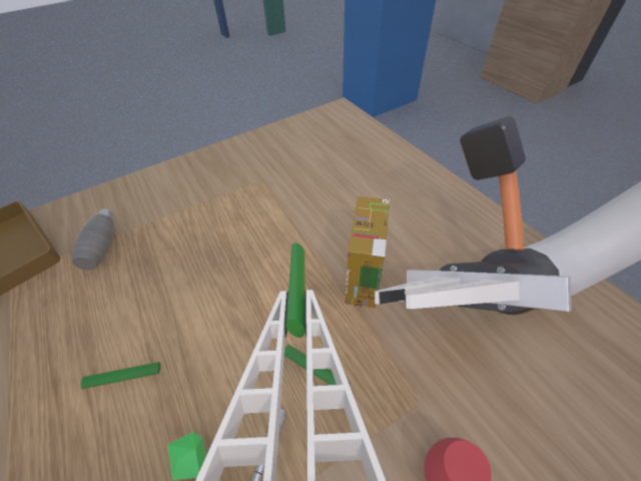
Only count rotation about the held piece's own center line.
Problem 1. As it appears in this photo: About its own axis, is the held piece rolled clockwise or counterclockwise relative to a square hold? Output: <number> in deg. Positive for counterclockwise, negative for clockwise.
27
